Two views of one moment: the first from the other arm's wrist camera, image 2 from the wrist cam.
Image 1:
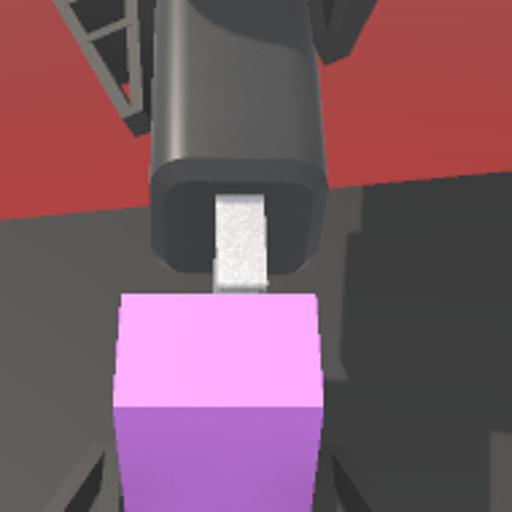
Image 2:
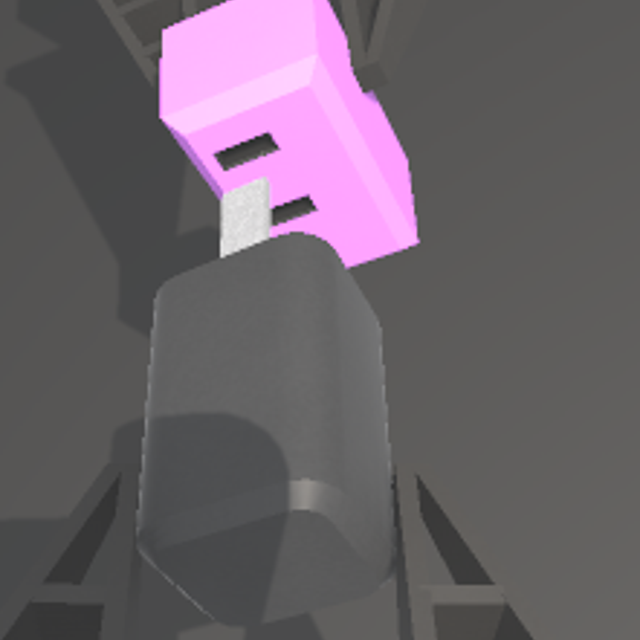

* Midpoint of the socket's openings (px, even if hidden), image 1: (241, 366)
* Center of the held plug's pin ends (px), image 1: (239, 321)
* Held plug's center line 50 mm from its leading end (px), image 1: (233, 61)
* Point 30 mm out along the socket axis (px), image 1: (239, 210)
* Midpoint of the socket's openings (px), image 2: (266, 183)
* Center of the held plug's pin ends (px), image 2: (269, 221)
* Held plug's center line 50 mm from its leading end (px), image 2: (268, 530)
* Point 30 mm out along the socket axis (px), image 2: (276, 361)
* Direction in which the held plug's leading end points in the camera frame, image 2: [0.00, -0.82, 0.57]
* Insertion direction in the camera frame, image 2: [-0.04, -0.88, 0.48]
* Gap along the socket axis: 7.5 mm
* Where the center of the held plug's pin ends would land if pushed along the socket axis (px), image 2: (267, 180)
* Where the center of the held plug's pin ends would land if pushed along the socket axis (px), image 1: (240, 364)
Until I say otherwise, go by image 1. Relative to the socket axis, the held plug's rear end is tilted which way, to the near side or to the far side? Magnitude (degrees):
Near side, 7 deg
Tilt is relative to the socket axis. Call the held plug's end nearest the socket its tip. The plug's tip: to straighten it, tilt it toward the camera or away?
Toward, by 7°.
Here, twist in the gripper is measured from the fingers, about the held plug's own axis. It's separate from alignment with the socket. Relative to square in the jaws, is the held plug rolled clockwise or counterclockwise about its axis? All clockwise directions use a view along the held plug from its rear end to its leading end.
Counterclockwise
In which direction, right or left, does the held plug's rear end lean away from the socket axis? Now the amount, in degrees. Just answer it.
Left, 1 deg
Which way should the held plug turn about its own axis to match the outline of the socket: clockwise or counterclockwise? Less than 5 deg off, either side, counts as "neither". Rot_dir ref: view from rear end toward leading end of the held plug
neither
